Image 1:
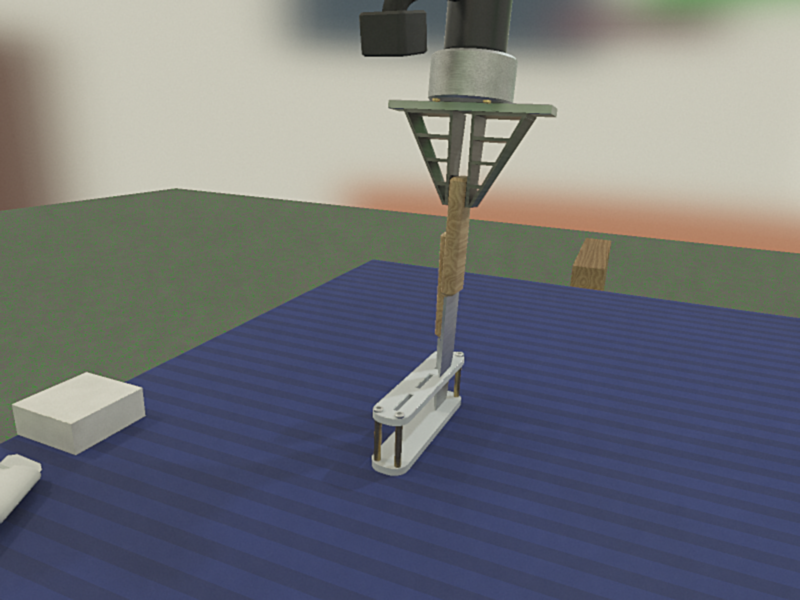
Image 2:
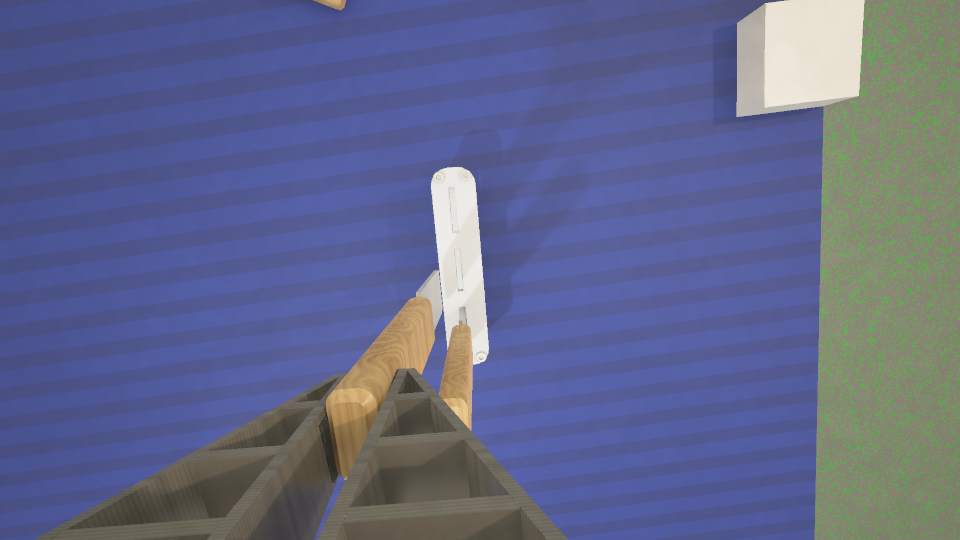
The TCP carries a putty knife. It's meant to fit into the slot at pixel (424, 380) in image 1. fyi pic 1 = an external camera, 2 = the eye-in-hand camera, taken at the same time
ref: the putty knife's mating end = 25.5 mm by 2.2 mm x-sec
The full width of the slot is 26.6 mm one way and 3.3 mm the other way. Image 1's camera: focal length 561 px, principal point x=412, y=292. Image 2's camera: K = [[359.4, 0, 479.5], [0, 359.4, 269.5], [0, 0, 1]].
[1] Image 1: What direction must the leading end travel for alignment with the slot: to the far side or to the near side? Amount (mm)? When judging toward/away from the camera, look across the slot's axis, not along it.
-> near side, 4.4 mm

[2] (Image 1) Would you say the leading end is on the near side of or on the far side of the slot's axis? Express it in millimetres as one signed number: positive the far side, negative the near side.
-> 4.4

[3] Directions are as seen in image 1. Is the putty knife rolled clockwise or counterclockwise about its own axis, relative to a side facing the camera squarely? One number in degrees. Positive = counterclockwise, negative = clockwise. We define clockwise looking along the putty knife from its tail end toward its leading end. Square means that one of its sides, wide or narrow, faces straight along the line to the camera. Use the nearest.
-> -19

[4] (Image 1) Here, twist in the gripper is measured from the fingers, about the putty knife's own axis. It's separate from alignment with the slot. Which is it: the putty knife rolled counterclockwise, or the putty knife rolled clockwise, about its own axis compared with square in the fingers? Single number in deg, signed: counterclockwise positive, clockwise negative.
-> 0

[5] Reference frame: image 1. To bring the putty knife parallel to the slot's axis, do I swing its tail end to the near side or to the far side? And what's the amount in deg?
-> far side, 1°

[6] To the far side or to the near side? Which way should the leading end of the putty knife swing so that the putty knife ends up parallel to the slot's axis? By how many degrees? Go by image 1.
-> near side, 1°

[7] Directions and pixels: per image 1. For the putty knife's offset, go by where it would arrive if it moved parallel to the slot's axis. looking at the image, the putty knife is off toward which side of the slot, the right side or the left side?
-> the right side

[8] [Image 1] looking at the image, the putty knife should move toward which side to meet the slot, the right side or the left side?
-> the left side

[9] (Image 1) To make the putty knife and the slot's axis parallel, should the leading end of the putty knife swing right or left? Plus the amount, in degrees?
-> right, 1°
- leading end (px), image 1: x=444, y=371
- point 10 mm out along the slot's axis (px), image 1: x=425, y=368
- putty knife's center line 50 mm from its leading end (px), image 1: x=450, y=309
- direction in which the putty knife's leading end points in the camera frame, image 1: [-0.06, 0.95, 0.31]
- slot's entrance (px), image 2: x=458, y=270
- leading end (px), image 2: x=439, y=288
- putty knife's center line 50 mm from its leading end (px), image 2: x=426, y=312
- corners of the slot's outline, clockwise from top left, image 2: x=454, y=249, x=459, y=248, x=463, y=290, x=458, y=291
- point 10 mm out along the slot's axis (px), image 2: x=457, y=273
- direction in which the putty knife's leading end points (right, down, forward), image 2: [0.02, -0.17, 0.99]
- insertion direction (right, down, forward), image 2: [-0.01, -0.17, 0.98]
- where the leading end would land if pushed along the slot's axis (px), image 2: x=440, y=286
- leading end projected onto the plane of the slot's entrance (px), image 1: x=444, y=379

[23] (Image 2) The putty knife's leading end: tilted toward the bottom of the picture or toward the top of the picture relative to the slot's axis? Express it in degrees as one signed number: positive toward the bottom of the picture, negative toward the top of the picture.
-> 0

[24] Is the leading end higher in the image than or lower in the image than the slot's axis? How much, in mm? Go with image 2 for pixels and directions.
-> lower, 10.3 mm

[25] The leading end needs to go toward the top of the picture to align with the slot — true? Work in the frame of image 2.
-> yes
